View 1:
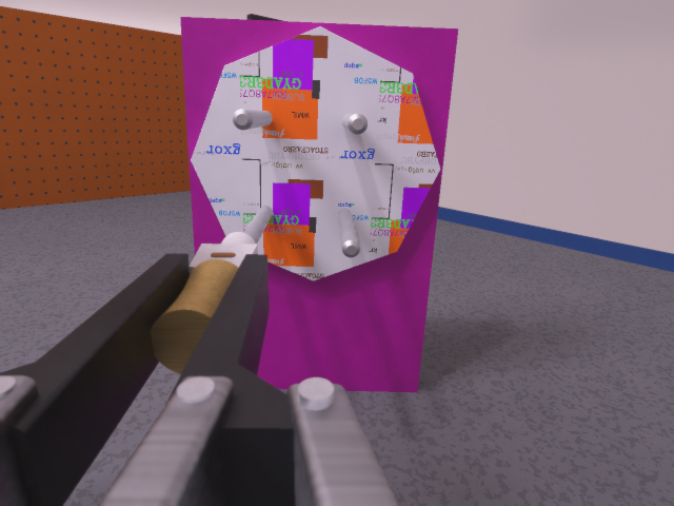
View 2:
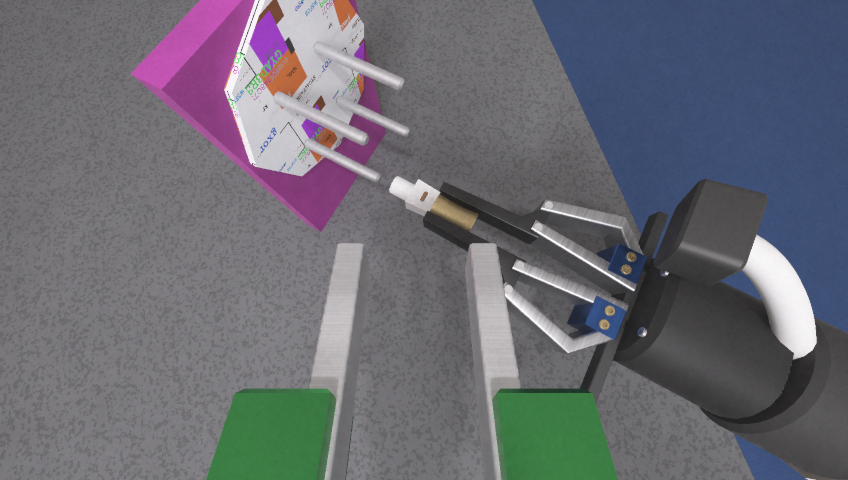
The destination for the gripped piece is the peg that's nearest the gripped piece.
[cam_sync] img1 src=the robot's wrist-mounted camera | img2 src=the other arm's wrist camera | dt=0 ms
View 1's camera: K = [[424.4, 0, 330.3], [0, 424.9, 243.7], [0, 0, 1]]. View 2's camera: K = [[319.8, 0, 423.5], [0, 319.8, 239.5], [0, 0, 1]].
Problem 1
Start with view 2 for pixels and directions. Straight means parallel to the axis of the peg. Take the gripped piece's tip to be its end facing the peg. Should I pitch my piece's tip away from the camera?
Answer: Yes.
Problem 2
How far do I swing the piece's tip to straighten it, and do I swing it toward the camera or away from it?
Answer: 3°, away from the camera
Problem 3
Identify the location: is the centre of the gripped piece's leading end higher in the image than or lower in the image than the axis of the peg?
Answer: Higher
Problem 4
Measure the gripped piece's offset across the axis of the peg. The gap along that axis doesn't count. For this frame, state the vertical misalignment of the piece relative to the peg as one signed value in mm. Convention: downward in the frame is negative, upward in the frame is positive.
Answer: +1.1 mm
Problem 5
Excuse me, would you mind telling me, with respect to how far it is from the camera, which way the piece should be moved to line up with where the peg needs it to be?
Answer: Farther from the camera
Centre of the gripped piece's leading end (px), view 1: (239, 248)
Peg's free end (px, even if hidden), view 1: (244, 246)
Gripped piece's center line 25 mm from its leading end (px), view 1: (222, 280)
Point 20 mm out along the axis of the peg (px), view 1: (233, 265)
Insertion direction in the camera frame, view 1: [-0.01, -0.29, 0.96]
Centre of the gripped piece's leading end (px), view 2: (393, 184)
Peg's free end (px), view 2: (379, 179)
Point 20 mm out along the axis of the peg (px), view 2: (406, 192)
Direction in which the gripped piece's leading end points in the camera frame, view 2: [-0.88, -0.47, 0.09]
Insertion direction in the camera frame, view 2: [-0.88, -0.46, 0.15]
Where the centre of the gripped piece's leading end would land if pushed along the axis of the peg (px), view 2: (379, 177)
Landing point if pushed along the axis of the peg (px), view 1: (245, 239)
